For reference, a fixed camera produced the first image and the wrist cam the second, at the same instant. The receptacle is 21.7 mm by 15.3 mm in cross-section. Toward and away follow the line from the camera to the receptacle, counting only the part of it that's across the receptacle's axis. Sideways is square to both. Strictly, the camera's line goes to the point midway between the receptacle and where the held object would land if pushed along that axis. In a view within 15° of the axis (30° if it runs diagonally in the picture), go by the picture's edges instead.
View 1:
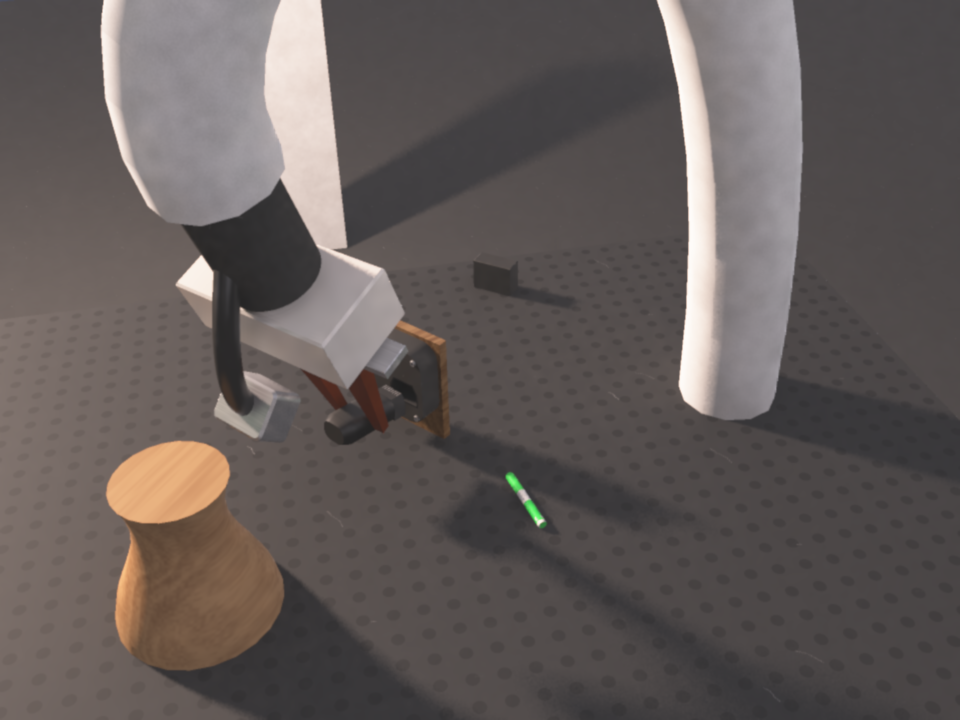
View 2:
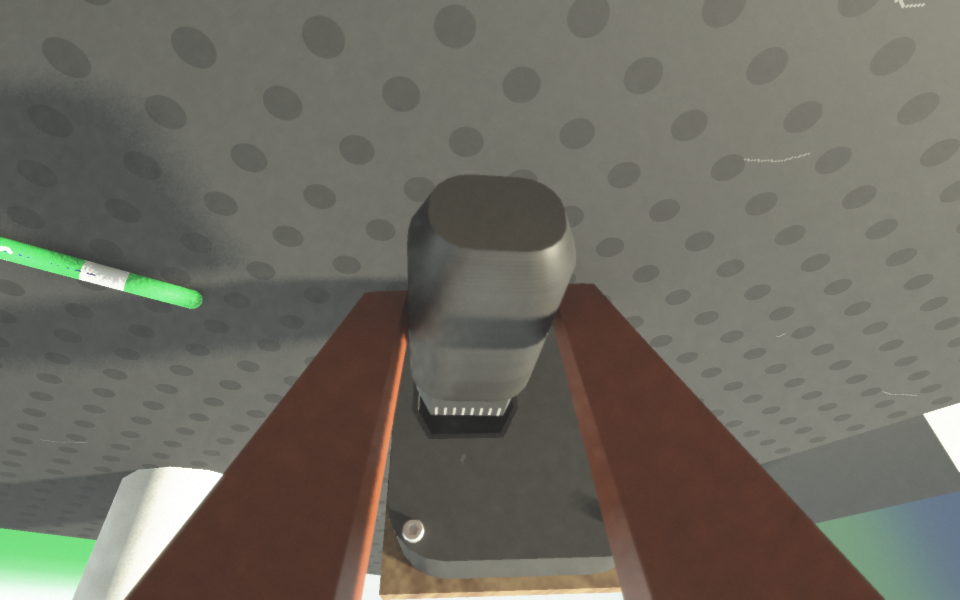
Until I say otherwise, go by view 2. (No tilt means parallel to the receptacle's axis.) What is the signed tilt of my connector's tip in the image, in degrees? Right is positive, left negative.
-4.4°

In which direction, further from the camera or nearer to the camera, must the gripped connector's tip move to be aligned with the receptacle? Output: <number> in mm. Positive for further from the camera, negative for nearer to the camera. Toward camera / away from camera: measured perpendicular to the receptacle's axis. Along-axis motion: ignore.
0.0

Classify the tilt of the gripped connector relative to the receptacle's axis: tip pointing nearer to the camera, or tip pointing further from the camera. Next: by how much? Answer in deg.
3.7° further

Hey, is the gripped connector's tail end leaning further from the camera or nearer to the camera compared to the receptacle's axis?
Nearer

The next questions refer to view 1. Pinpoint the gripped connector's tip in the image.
(394, 398)

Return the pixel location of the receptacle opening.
(403, 391)

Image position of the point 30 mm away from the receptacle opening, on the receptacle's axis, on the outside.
(372, 414)

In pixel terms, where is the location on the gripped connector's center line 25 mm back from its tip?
(365, 414)

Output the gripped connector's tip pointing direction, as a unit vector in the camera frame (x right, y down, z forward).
[0.67, -0.39, 0.63]

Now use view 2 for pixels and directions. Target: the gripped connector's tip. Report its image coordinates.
(466, 382)

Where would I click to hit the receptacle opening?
(465, 402)

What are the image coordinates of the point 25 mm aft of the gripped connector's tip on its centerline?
(477, 320)

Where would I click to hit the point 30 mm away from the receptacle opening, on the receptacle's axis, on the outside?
(466, 326)

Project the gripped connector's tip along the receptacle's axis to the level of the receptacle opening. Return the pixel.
(466, 402)

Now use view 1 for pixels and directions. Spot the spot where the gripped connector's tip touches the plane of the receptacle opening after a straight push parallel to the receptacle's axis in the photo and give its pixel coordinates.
(403, 391)
